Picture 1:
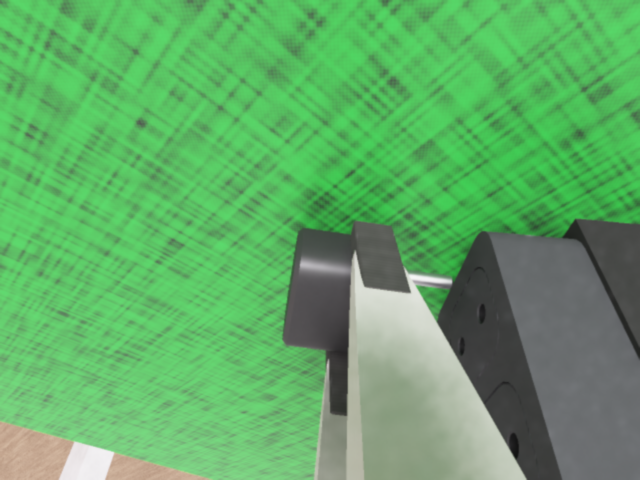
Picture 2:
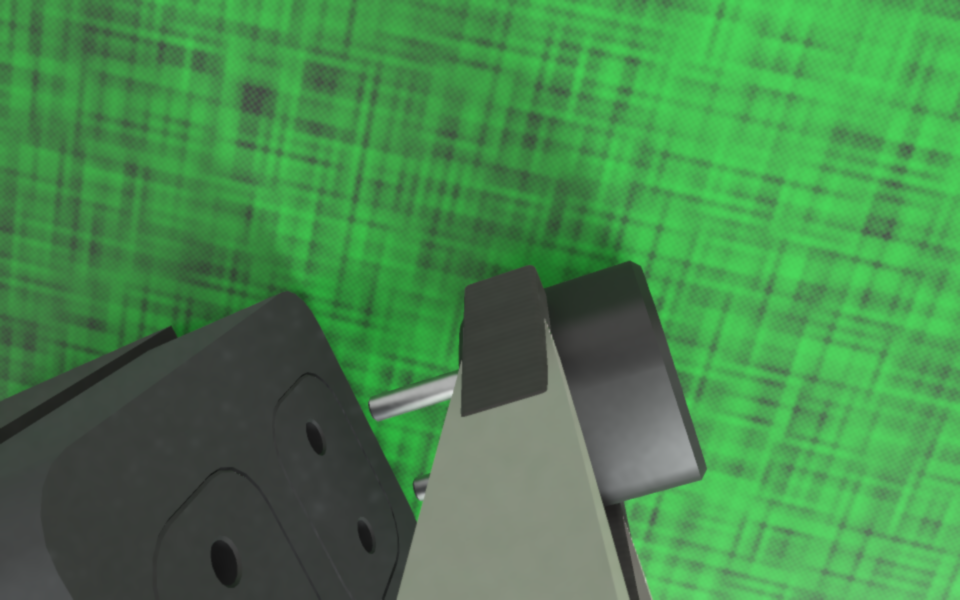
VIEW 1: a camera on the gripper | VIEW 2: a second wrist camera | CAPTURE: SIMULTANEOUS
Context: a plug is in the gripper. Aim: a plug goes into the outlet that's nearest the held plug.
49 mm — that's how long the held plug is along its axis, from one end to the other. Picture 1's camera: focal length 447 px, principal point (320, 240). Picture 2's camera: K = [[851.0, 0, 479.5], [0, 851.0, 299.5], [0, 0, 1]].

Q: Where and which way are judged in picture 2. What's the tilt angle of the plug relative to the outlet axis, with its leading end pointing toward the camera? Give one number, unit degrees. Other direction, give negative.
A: 1.4
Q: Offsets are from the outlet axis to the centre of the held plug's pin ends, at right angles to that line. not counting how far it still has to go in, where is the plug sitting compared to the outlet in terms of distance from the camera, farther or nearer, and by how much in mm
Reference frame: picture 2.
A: farther, 7.6 mm
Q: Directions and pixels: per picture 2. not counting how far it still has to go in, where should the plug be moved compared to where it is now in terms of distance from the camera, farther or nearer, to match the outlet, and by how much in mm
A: nearer, 7.6 mm
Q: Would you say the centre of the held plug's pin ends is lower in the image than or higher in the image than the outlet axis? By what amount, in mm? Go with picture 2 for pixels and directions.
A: higher, 2.4 mm
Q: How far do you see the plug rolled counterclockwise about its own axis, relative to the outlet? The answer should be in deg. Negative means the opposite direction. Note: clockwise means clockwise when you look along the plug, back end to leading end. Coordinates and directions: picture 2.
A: 16.8
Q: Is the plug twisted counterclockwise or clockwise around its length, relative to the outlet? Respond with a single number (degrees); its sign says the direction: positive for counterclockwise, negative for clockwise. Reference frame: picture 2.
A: 16.8
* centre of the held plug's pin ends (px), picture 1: (441, 306)
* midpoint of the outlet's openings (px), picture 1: (470, 330)
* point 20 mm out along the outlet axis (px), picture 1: (407, 324)
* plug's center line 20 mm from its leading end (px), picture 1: (381, 298)
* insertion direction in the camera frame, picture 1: [1.00, 0.09, 0.03]
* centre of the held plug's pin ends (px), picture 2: (395, 451)
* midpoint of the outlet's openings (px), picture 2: (341, 486)
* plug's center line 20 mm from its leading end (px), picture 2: (504, 418)
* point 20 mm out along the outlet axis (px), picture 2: (450, 445)
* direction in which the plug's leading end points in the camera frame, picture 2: [-0.94, 0.31, 0.18]
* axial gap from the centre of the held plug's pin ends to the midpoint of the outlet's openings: 8.1 mm
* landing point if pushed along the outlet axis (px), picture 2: (354, 466)
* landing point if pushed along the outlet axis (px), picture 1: (466, 308)
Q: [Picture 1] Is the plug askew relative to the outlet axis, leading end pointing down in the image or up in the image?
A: down
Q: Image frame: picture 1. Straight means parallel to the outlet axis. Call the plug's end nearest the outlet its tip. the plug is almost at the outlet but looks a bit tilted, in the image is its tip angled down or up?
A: its tip is angled down.
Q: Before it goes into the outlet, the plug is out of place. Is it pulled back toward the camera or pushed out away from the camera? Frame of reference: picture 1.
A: Pushed out
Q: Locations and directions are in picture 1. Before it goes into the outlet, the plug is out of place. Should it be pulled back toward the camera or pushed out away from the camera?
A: Pulled back
